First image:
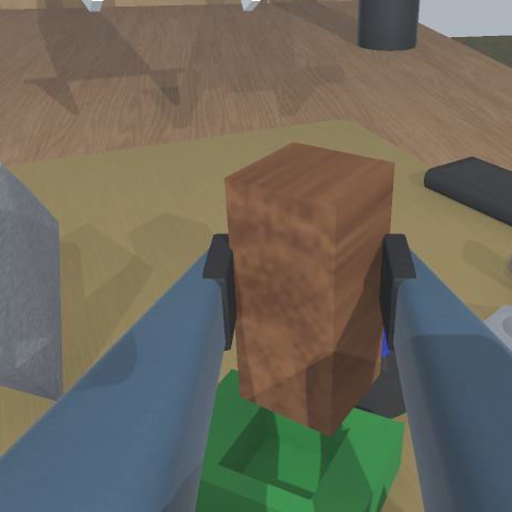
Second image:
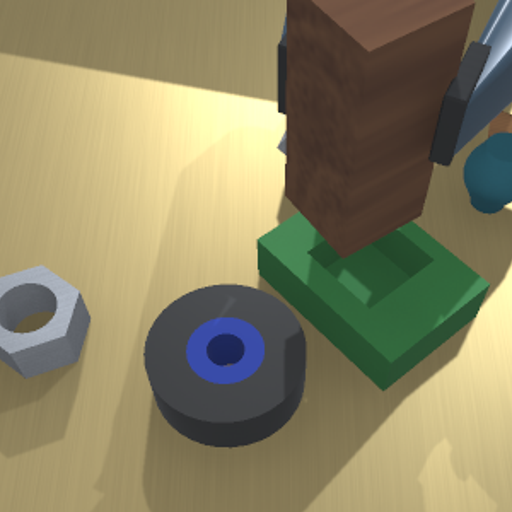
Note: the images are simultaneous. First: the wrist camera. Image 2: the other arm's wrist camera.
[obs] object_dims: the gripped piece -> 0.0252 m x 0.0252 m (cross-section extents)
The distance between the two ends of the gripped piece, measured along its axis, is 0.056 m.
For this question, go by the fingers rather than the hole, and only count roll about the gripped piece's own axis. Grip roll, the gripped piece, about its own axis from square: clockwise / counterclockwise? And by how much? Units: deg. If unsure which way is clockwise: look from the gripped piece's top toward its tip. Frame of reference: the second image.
clockwise, 31.3°
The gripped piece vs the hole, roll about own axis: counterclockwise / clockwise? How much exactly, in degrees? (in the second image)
clockwise, 6.4°
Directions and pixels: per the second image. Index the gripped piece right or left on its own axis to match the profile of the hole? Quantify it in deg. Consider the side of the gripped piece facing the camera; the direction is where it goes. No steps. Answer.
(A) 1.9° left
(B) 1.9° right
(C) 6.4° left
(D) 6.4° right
D
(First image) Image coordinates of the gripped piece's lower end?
x=311, y=384
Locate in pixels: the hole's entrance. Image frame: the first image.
x=286, y=445
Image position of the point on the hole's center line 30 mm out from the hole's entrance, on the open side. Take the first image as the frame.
x=283, y=353
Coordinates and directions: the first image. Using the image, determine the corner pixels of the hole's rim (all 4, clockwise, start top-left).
x=266, y=400, x=350, y=428, x=310, y=500, x=217, y=464
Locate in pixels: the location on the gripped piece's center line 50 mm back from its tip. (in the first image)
x=312, y=199
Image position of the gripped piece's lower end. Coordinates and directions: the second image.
x=352, y=205
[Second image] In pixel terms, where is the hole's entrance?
x=370, y=256
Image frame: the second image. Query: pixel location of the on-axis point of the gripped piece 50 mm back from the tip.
x=376, y=23
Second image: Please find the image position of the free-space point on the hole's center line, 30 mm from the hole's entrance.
x=384, y=176
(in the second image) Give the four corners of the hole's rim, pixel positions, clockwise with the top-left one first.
x=306, y=252, x=371, y=207, x=434, y=260, x=369, y=308
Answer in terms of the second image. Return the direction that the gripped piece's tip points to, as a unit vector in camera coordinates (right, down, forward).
[-0.01, 0.46, 0.89]
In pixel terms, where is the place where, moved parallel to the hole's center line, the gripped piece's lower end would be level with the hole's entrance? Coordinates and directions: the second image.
x=346, y=253
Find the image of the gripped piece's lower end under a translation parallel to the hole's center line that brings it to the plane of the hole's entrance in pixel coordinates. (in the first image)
x=311, y=440
